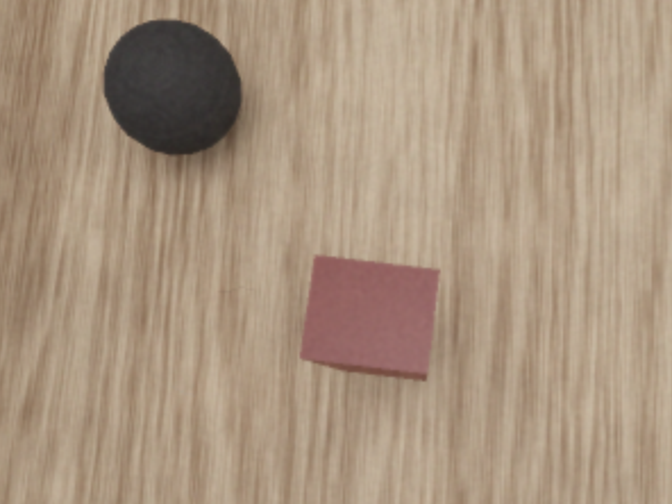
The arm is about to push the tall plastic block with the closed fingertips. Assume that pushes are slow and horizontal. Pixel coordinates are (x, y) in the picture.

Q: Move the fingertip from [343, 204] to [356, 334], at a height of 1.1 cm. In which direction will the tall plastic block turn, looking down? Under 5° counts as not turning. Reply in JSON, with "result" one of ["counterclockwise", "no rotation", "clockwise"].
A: {"result": "counterclockwise"}
